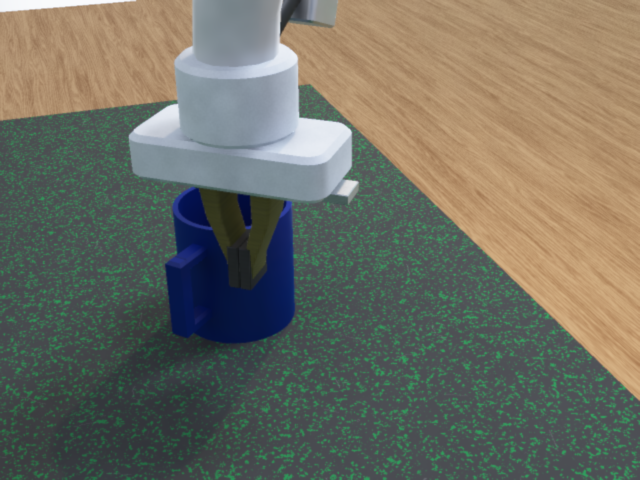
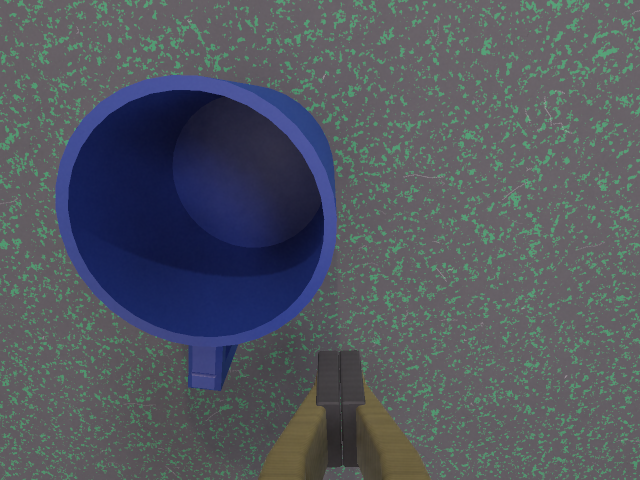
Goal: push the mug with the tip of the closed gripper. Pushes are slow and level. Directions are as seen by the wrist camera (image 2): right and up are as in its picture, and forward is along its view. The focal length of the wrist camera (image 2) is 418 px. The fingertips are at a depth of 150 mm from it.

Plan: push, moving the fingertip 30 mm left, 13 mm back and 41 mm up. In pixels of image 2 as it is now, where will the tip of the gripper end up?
(249, 267)

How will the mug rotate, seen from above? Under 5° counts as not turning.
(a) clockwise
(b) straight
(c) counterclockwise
b
